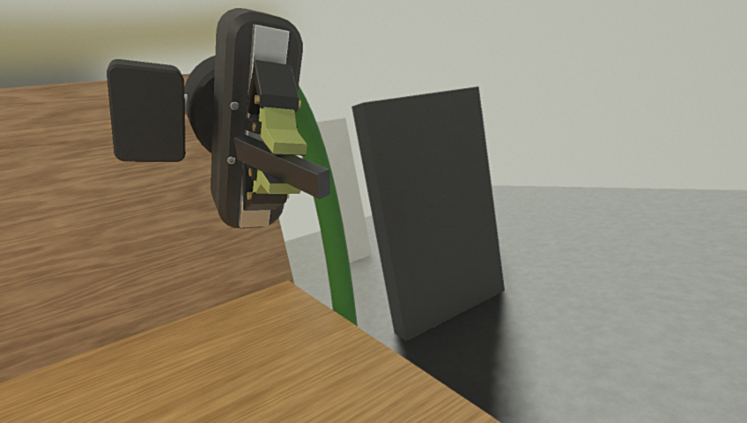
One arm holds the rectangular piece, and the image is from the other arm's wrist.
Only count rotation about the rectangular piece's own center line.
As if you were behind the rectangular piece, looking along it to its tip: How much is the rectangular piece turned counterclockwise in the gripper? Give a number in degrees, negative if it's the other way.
-11.8
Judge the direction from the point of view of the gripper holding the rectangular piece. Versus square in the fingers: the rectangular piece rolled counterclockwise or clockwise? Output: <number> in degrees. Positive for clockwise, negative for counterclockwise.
+11.8
